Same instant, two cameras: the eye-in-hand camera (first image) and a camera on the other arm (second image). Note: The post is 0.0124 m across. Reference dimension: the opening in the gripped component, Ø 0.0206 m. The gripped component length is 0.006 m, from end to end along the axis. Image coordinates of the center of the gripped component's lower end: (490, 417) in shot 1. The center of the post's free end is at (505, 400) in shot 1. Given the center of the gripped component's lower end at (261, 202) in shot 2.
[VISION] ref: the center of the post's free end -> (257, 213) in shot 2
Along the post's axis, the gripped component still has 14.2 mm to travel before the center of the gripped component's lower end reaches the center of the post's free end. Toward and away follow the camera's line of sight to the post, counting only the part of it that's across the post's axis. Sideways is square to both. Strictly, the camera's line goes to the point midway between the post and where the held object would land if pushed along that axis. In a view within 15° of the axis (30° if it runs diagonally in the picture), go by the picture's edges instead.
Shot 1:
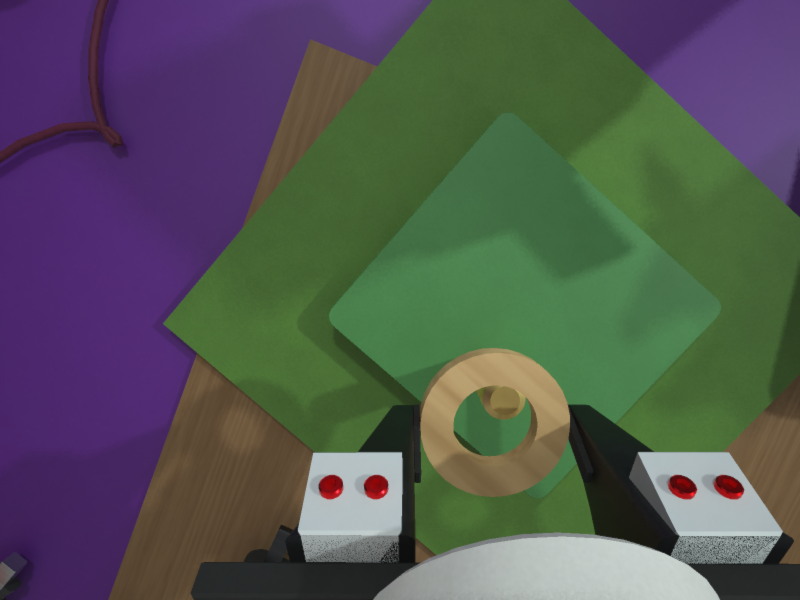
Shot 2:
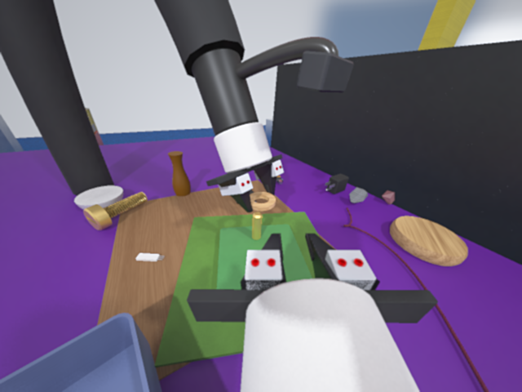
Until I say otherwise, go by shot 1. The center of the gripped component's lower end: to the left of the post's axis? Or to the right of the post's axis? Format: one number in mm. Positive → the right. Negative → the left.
-5.6
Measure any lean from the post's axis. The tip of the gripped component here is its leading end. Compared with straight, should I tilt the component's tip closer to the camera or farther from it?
Farther from the camera.
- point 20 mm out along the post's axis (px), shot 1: (521, 425)
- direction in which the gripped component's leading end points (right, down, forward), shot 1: [-0.01, -0.13, 0.99]
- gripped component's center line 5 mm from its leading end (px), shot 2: (261, 199)
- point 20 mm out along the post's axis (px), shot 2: (258, 200)
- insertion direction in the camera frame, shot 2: [-0.06, 0.85, 0.52]
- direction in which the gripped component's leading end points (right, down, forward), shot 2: [-0.01, 0.85, 0.52]
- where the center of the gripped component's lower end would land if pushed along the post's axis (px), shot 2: (260, 211)
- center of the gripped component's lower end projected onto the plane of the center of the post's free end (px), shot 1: (482, 401)
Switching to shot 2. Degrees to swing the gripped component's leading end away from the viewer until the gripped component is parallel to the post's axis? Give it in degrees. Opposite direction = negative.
0
